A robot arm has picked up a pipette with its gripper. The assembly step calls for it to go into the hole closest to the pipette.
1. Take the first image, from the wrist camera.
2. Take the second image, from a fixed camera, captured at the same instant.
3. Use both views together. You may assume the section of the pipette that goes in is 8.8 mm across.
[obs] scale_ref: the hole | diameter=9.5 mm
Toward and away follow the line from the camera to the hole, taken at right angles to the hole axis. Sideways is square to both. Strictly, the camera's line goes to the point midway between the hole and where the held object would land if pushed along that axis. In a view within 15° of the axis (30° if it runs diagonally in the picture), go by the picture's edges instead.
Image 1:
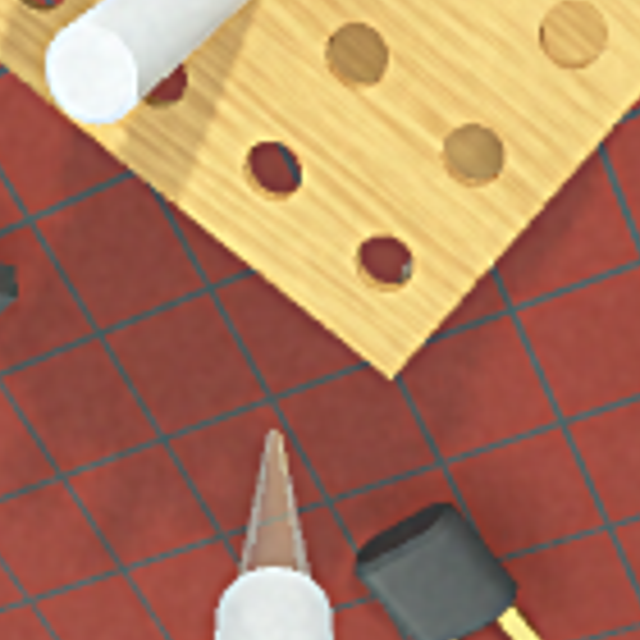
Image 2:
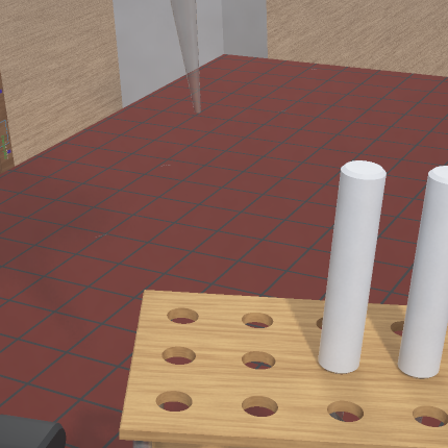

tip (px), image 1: (274, 436)
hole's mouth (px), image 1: (384, 263)
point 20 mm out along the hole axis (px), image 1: (353, 315)
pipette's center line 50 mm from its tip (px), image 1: (274, 615)
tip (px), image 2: (197, 111)
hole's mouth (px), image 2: (182, 315)
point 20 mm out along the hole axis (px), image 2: (185, 256)
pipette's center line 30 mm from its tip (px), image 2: (184, 10)
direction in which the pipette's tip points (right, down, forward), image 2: [0.10, 0.73, 0.67]
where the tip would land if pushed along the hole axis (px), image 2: (187, 321)
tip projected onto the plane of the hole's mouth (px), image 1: (388, 244)
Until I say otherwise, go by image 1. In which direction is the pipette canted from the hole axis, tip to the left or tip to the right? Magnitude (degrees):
left, 10.6 deg
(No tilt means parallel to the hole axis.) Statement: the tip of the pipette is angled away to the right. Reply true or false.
false
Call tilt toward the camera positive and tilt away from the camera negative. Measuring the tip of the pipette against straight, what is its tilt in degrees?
-14.2°
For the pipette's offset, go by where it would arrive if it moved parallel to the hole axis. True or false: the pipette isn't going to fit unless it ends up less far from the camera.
False
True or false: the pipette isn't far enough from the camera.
True
